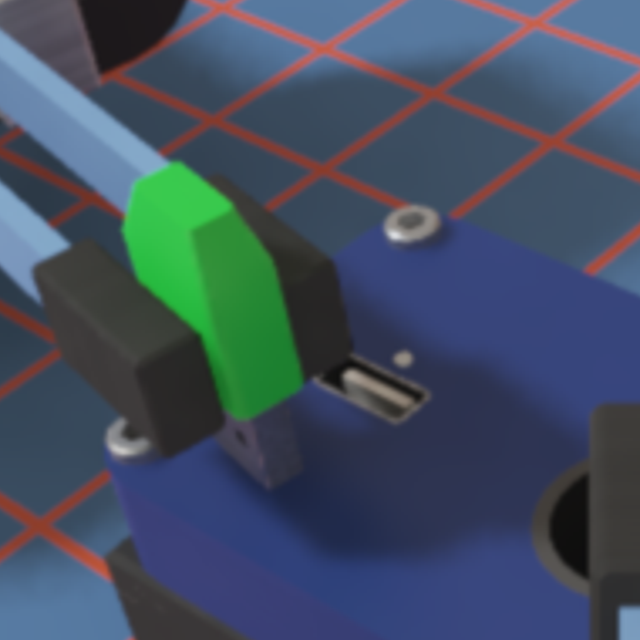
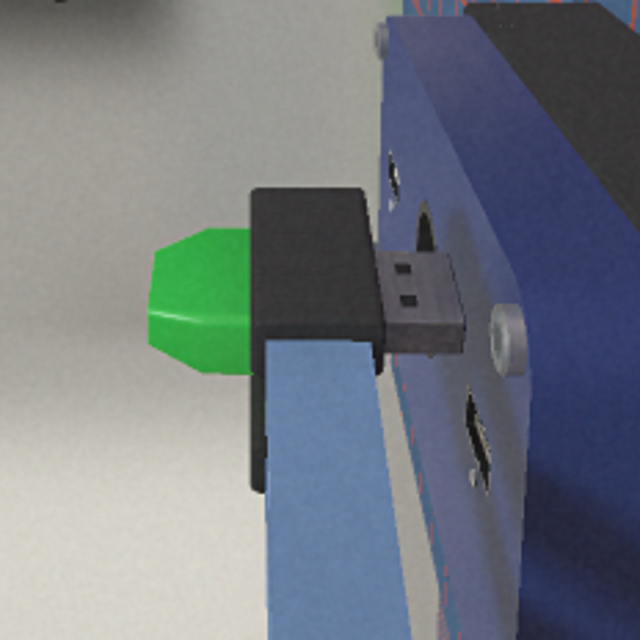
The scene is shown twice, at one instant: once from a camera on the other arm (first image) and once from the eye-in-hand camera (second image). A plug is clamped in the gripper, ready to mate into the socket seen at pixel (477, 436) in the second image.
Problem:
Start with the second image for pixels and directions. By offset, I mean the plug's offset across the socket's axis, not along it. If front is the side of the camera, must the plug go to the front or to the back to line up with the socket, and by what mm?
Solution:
To the back, 9.2 mm.
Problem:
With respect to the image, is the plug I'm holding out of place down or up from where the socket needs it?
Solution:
up
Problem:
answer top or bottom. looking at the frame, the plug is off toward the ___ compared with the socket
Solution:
top
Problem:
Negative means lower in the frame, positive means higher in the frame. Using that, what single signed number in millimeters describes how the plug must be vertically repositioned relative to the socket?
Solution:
-14.4 mm
